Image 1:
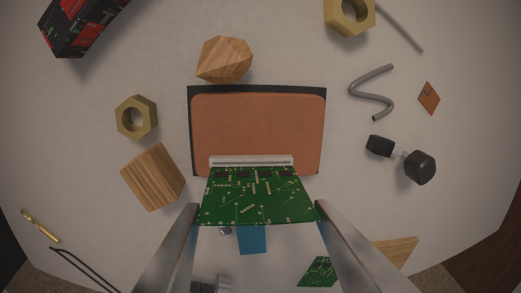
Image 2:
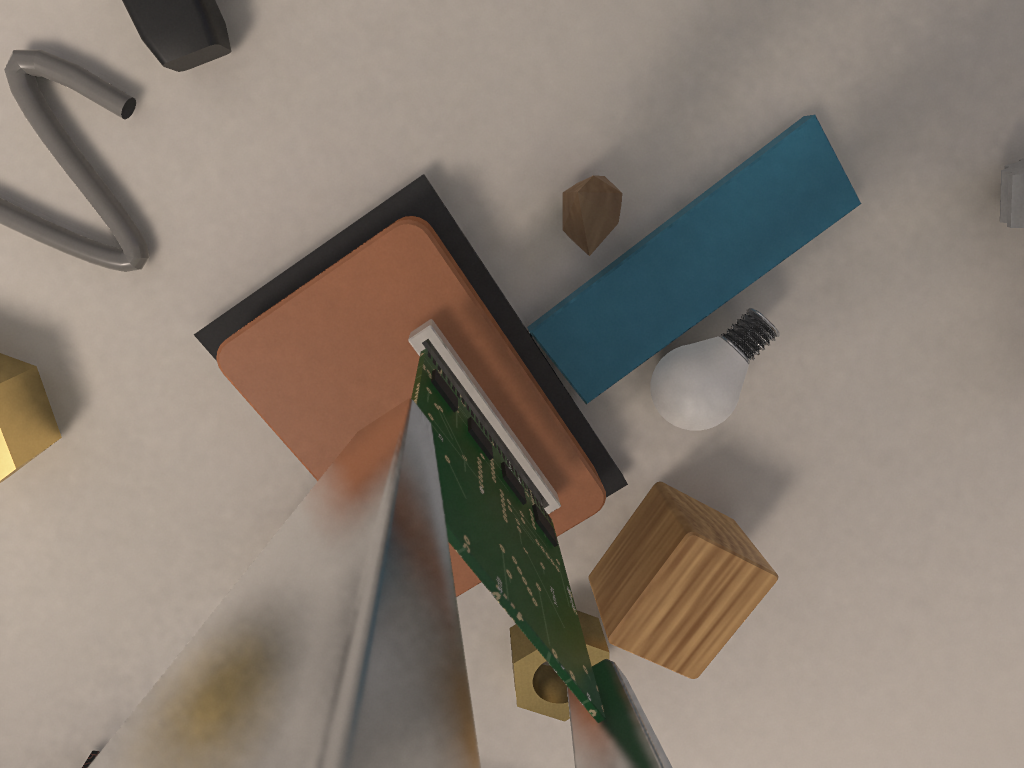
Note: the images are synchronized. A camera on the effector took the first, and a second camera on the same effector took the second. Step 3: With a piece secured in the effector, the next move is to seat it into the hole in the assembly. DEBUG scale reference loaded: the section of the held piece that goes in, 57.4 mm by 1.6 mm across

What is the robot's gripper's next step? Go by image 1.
It's lined up and straight, so guide it straight in.
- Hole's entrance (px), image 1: [251, 163]
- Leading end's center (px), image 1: [252, 167]
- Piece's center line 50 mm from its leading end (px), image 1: [257, 207]
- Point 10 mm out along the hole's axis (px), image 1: [252, 168]
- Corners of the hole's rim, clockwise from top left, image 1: [212, 162], [289, 161], [289, 163], [213, 164]
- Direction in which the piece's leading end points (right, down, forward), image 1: [-0.09, -0.32, 0.94]
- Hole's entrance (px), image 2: [489, 428]
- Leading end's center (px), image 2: [490, 440]
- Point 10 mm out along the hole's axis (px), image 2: [491, 444]
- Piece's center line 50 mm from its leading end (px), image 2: [504, 558]
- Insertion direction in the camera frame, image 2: [-0.09, -0.33, 0.94]
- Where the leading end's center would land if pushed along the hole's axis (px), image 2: [488, 428]
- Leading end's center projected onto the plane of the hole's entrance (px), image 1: [251, 162]
